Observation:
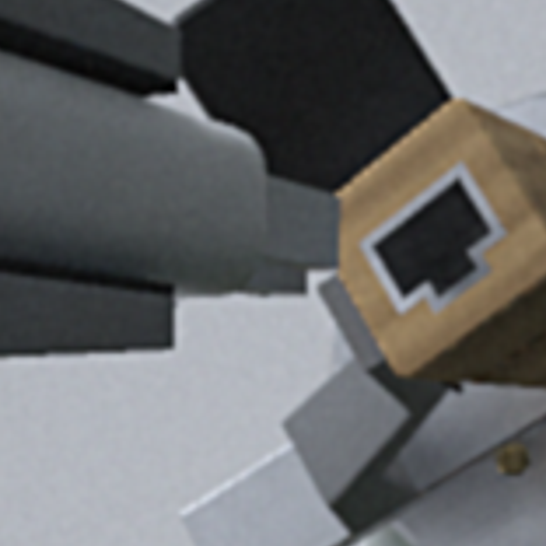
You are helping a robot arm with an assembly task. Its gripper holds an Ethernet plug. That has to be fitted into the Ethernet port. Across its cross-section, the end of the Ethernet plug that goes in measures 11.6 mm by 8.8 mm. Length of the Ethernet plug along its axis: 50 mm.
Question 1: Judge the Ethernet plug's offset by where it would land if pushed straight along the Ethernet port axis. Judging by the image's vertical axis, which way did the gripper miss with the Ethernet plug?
Down

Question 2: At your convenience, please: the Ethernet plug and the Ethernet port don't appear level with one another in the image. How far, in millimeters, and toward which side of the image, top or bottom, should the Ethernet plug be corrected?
Toward the top, 3.1 mm

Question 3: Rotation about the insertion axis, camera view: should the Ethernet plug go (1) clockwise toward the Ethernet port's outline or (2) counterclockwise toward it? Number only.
2

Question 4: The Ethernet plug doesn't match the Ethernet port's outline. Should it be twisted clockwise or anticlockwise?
anticlockwise

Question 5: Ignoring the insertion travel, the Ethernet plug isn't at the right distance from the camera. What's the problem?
It's too far from the camera.
